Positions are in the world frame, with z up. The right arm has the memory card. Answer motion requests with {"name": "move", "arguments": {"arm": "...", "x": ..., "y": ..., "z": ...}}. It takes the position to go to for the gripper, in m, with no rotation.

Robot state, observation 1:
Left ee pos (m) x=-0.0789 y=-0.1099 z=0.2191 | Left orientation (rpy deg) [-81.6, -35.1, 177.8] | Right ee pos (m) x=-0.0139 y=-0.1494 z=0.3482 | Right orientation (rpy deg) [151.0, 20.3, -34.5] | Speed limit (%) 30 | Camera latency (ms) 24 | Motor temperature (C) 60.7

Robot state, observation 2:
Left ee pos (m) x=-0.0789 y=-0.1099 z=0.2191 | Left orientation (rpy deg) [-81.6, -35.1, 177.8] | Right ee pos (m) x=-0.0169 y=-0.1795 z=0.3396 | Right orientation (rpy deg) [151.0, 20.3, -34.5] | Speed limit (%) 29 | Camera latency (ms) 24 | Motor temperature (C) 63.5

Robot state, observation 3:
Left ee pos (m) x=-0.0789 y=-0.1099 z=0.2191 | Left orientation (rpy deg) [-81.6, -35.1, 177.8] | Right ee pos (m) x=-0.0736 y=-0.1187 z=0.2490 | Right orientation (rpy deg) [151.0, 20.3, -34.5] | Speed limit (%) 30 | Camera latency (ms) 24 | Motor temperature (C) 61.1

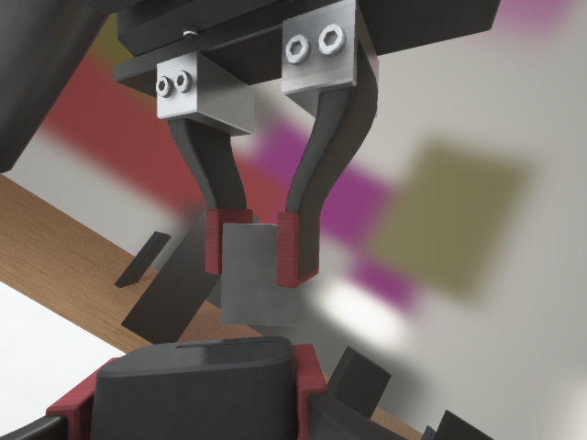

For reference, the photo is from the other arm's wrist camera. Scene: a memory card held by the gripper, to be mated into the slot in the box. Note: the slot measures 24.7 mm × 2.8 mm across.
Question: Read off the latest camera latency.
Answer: 24 ms

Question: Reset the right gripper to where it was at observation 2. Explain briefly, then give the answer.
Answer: Now at x=-0.0736 y=-0.1187 z=0.2490
Move by x=0.0567 y=-0.0608 z=0.0906
x: -0.0736 + 0.0567 = -0.0169
y: -0.1187 - 0.0608 = -0.1795
z: 0.2490 + 0.0906 = 0.3396
Final answer: {"name": "move", "arguments": {"arm": "right", "x": -0.0169, "y": -0.1795, "z": 0.3396}}

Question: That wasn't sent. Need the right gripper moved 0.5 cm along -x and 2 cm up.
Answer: {"name": "move", "arguments": {"arm": "right", "x": -0.0786, "y": -0.1187, "z": 0.2690}}
